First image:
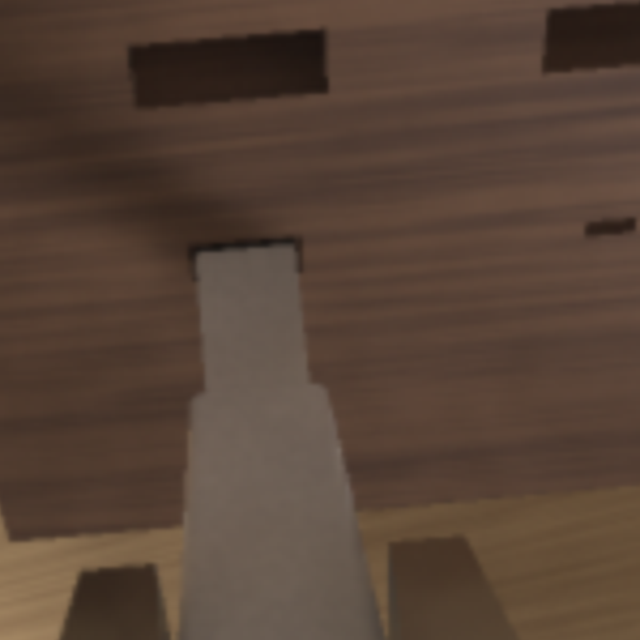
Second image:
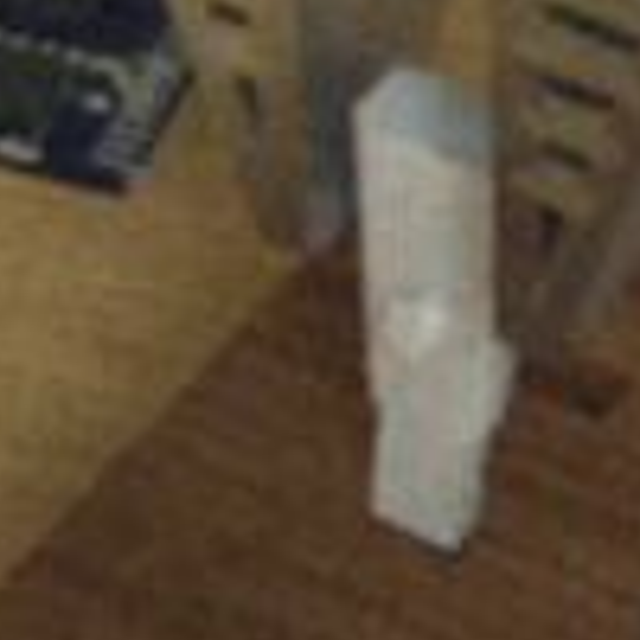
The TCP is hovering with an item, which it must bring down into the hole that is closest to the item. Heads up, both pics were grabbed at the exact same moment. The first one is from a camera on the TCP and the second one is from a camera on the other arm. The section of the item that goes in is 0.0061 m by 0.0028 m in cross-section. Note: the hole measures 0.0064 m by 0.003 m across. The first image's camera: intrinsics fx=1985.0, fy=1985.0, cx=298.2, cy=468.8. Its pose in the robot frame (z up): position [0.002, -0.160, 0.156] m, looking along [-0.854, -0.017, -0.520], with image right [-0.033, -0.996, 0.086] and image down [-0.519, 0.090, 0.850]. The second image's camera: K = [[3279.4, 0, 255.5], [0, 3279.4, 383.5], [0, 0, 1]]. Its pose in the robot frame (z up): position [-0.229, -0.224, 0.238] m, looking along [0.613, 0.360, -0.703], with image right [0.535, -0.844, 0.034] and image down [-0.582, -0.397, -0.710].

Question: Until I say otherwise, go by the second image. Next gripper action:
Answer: It's lined up and straight, so push it straight in.
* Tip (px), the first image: [246, 261]
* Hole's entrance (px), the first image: [246, 259]
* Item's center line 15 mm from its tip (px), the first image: [264, 466]
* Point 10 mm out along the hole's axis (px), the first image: [258, 393]
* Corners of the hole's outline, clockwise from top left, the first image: [193, 249], [296, 240], [297, 269], [197, 278]
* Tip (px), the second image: [423, 520]
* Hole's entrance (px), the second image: [423, 521]
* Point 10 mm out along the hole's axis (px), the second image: [434, 414]
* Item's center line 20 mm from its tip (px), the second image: [446, 297]
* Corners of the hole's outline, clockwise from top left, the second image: [393, 488], [476, 528], [453, 556], [369, 515]
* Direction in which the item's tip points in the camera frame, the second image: [-0.03, 0.71, 0.70]
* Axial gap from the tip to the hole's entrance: 0.1 mm
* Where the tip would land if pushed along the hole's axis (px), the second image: [423, 521]
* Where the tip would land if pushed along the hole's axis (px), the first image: [246, 259]
